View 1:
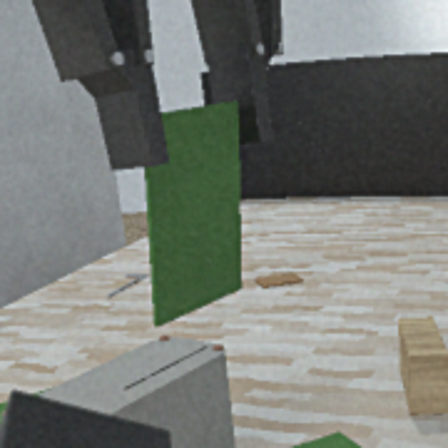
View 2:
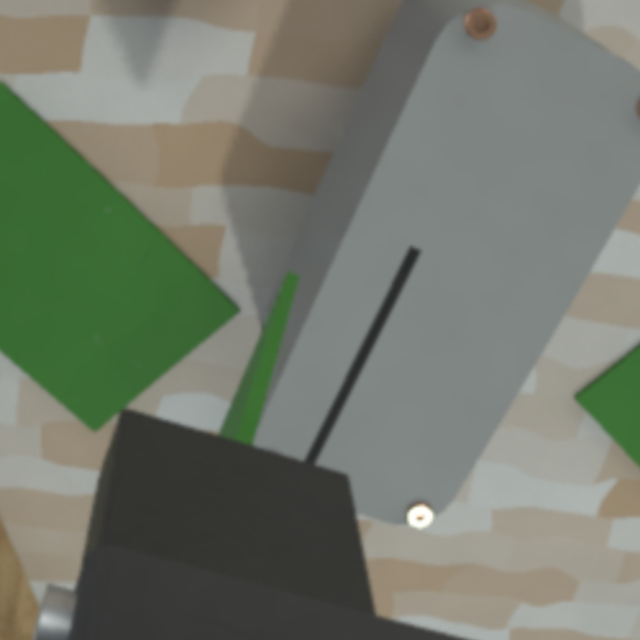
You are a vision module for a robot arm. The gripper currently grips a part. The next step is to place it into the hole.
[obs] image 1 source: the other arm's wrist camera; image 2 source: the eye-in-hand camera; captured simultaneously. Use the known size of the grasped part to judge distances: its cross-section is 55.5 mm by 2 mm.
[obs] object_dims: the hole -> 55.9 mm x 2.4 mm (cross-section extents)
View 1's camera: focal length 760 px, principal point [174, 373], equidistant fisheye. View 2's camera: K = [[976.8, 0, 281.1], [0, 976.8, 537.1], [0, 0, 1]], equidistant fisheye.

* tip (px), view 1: [200, 307]
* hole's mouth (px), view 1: [167, 366]
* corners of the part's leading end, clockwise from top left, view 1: [154, 326], [238, 288], [241, 289], [158, 327]
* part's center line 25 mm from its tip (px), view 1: [198, 250]
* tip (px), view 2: [232, 415]
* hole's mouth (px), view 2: [356, 368]
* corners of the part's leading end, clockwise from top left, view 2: [287, 272], [299, 277], [187, 535], [177, 531]
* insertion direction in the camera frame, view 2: [0.02, -0.63, 0.78]
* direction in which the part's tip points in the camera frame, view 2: [0.12, -0.59, 0.80]
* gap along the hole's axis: 30.9 mm
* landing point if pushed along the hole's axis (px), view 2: [242, 331]
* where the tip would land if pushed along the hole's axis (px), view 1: [208, 374]
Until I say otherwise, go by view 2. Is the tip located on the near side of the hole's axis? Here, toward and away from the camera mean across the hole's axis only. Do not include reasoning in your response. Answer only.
yes
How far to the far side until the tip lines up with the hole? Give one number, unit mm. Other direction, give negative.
8.2
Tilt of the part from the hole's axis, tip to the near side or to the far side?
far side
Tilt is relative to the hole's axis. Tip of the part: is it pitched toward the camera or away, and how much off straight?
Away, 2°
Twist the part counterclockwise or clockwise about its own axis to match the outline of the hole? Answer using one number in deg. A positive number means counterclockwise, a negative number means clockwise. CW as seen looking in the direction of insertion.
0
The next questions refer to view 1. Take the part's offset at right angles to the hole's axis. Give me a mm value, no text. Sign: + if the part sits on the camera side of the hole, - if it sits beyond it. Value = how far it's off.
16.0
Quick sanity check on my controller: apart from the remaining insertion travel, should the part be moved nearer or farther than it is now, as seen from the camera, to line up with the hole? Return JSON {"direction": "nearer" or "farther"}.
{"direction": "farther"}
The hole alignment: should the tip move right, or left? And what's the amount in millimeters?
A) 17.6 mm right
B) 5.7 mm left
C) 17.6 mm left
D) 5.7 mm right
C
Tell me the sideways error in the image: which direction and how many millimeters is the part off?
Right, 17.6 mm
